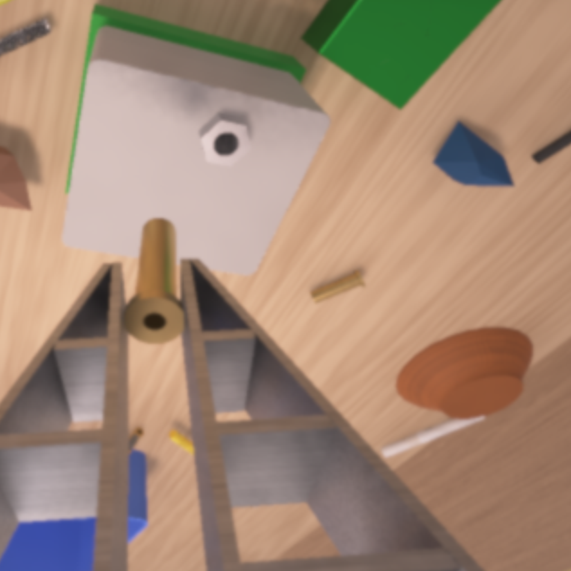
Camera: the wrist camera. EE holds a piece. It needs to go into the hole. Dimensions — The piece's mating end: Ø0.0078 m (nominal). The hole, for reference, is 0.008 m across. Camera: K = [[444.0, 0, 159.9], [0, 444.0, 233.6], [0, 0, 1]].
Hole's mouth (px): x=226, y=144
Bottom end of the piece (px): x=158, y=232
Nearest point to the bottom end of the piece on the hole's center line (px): x=257, y=228
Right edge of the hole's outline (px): x=239, y=141
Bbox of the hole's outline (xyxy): [213, 132, 239, 156]
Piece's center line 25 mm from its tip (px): x=155, y=304
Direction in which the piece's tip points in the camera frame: [0.02, -0.51, 0.86]
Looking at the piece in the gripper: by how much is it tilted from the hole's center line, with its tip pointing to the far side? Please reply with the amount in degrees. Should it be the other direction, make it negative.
7
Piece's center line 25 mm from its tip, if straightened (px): x=165, y=315
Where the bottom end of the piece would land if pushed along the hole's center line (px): x=152, y=147
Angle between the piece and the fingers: 8 deg
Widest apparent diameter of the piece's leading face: 34 px
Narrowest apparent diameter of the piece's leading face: 29 px
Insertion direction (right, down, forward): [-0.05, -0.60, 0.80]
